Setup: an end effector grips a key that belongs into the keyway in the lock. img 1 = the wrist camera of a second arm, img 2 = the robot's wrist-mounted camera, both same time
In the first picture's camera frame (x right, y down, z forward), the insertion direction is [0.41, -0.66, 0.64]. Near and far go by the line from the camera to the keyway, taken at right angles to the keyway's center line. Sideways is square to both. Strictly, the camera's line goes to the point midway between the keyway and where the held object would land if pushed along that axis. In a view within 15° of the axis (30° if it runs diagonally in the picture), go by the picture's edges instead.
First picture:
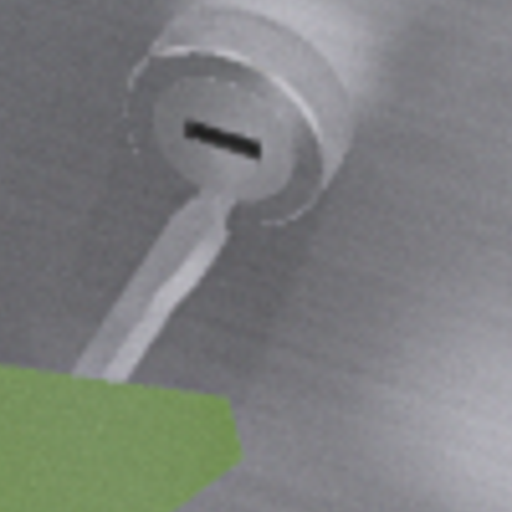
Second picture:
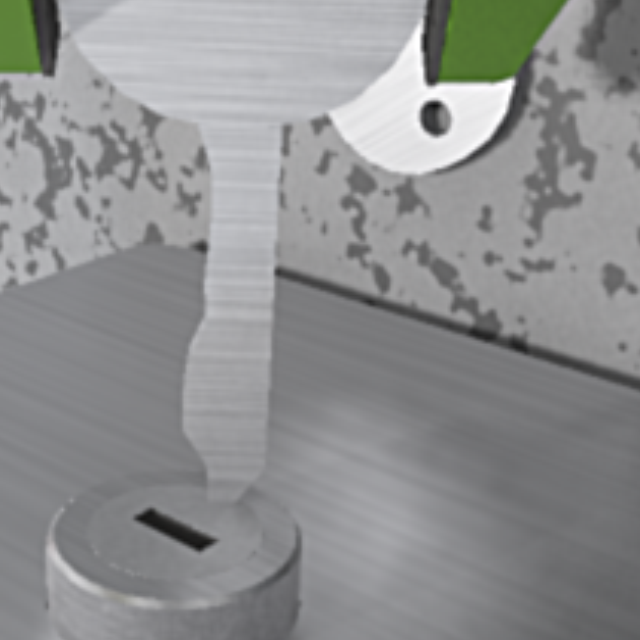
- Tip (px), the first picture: (223, 191)
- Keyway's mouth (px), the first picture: (223, 139)
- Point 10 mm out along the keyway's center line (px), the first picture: (171, 217)
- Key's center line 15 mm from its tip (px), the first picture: (146, 311)
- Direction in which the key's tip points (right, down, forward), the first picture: [0.41, -0.67, 0.62]
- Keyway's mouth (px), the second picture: (175, 529)
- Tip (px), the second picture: (219, 497)
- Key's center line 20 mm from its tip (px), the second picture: (230, 234)
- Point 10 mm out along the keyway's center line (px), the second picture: (177, 398)
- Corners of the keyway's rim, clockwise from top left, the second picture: (131, 519), (151, 507), (220, 540), (200, 553)
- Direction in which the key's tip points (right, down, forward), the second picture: [-0.04, 0.96, 0.27]
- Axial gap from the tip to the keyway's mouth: 0.2 mm
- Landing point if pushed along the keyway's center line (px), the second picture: (219, 500)
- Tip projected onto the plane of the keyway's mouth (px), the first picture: (224, 189)
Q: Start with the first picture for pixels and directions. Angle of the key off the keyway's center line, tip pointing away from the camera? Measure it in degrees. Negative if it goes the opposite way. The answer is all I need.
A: -1
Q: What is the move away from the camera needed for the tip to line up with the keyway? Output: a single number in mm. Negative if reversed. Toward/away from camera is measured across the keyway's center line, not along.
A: -4.7
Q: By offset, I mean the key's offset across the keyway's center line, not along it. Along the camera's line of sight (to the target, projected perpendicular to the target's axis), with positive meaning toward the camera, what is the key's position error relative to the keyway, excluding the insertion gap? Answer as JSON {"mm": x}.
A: {"mm": -4.7}
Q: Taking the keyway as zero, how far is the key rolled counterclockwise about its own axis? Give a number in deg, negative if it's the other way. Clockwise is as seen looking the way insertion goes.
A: +39
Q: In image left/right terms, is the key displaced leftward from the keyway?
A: No
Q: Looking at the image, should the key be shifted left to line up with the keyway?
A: Yes
